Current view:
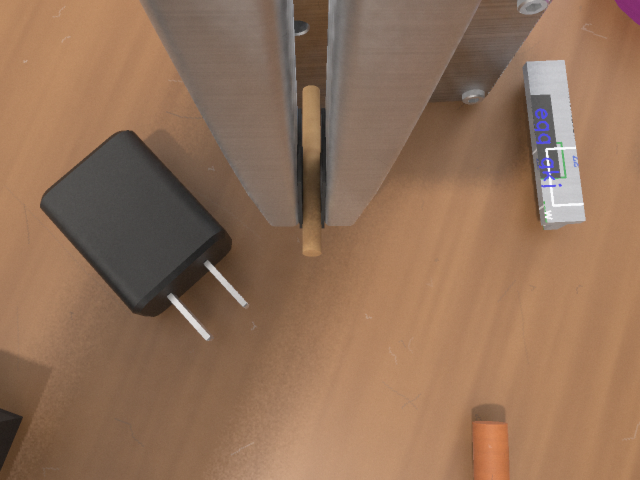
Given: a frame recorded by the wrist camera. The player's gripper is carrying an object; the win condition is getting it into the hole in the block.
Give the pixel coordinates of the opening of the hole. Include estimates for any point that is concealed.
(295, 28)
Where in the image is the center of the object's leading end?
(311, 90)
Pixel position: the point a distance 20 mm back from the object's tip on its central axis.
(311, 165)
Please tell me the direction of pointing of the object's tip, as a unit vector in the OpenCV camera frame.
[0.00, -0.93, 0.36]
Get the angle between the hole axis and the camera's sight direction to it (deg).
60
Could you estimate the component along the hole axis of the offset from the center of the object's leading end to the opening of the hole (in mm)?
11.4
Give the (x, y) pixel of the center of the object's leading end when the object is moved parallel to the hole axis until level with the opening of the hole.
(308, 45)
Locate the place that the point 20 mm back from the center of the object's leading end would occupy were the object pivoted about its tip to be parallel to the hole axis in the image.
(316, 172)
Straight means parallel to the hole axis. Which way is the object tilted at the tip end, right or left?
Right
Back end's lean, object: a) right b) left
b
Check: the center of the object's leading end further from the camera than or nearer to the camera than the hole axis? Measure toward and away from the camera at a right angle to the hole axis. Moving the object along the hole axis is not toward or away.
further
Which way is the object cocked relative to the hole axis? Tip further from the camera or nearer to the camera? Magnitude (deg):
11° further
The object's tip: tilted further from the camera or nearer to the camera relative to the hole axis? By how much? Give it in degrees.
11° further
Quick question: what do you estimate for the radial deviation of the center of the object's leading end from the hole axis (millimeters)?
8.8
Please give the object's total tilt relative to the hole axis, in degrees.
11
